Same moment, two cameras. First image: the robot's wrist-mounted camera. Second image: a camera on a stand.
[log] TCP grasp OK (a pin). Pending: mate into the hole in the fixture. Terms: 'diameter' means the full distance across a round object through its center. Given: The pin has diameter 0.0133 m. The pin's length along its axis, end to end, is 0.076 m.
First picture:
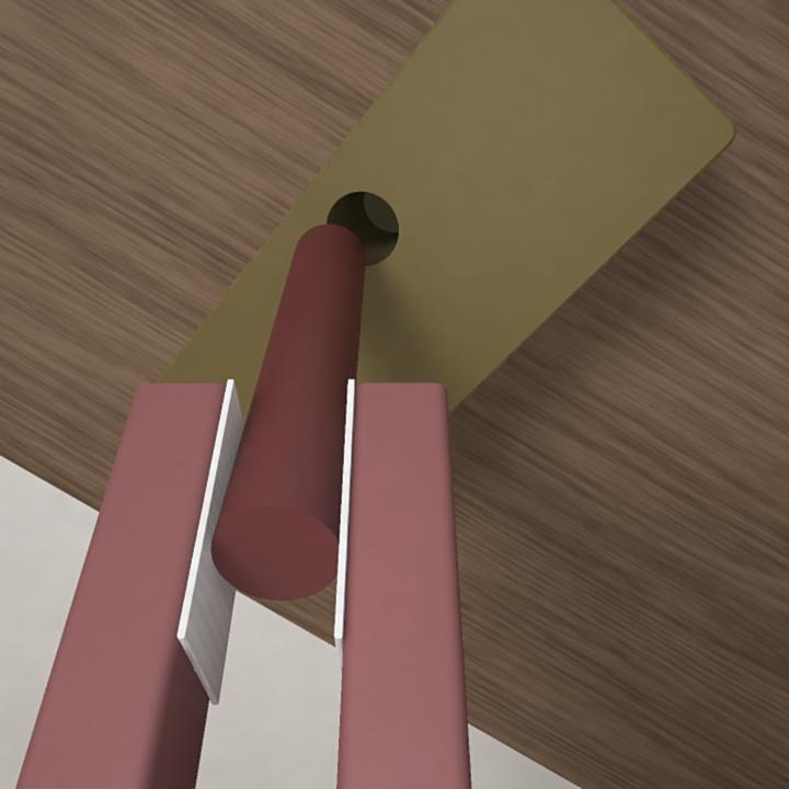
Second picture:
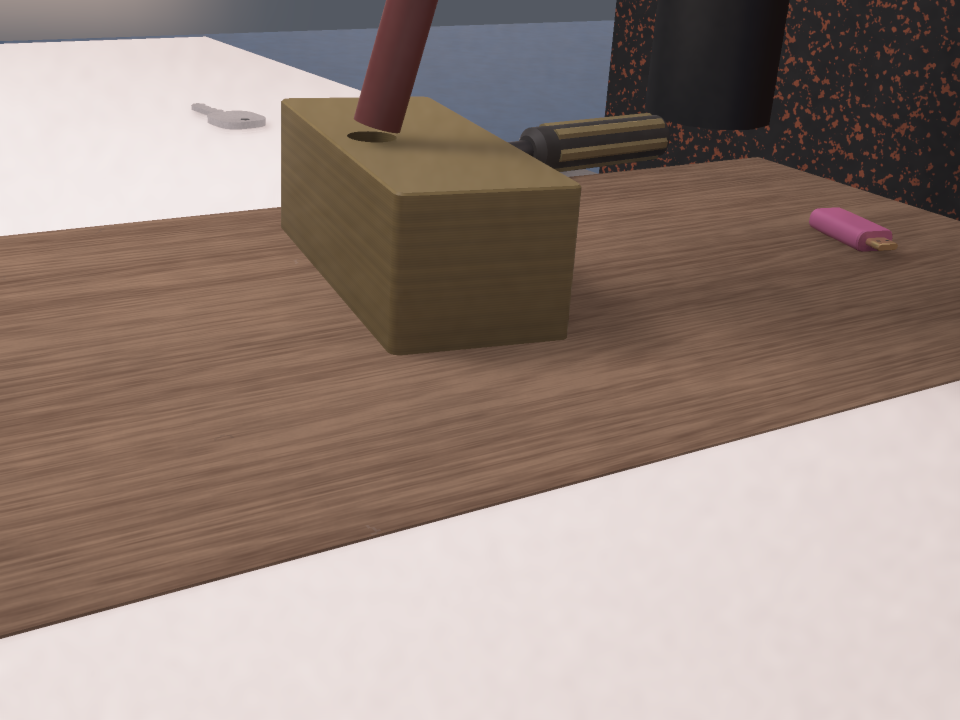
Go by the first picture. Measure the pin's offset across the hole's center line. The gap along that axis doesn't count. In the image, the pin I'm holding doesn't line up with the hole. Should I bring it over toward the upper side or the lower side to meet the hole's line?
upper
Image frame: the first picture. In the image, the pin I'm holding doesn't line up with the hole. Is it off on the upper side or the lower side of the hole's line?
lower
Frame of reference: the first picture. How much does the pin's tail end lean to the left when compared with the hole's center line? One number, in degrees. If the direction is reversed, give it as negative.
-10
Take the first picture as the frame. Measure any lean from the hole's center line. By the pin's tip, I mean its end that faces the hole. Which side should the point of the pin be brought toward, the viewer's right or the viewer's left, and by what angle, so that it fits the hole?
The viewer's right, 10°
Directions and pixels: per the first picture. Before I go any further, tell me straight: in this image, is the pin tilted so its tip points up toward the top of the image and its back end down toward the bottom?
Yes
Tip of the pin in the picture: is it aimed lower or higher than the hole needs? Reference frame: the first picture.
higher
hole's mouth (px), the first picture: (362, 229)
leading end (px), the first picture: (330, 258)
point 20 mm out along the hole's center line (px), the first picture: (337, 251)
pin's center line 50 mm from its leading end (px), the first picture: (302, 410)
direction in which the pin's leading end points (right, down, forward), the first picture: [0.00, -0.55, 0.84]
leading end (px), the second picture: (377, 125)
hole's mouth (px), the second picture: (372, 136)
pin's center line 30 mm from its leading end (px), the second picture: (407, 17)
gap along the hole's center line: 4.8 mm
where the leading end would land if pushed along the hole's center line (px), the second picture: (376, 142)
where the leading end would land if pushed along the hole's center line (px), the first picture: (336, 252)
